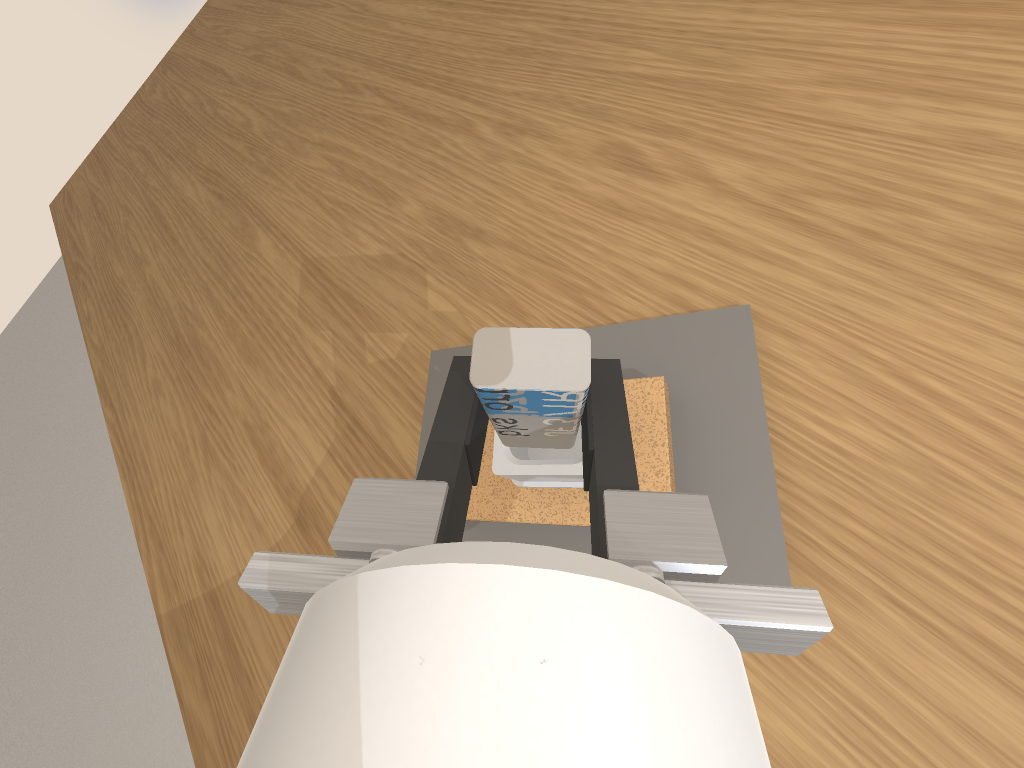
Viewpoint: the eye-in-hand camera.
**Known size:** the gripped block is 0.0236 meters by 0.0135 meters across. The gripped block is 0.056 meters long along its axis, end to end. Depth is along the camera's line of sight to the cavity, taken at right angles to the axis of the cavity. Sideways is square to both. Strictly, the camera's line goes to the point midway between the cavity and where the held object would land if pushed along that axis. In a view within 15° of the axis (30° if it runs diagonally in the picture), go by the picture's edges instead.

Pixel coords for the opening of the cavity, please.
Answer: (546, 430)

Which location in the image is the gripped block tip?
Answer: (538, 427)

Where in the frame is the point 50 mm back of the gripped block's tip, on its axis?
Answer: (531, 369)

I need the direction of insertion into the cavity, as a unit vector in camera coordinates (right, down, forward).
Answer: [0.42, 0.32, 0.85]

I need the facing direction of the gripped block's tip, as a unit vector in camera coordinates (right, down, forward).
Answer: [0.08, 0.35, 0.93]

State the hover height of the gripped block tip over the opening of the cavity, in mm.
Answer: 13.6 mm

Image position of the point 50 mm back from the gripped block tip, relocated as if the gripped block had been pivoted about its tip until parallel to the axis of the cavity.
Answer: (453, 376)

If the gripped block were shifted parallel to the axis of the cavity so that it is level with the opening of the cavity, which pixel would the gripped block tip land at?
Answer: (552, 436)

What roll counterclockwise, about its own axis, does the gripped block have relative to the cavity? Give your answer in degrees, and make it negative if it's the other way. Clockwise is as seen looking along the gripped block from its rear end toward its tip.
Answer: 0

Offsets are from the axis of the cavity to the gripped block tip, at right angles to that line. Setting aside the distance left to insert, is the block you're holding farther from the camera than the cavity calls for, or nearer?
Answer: Nearer

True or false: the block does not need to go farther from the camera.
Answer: False

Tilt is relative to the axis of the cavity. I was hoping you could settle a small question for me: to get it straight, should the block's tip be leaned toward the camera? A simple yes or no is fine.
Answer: Yes

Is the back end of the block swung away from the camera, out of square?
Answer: No

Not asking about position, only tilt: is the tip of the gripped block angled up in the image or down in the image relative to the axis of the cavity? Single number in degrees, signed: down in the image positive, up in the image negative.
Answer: 11

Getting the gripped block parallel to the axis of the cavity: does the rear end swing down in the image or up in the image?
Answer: down
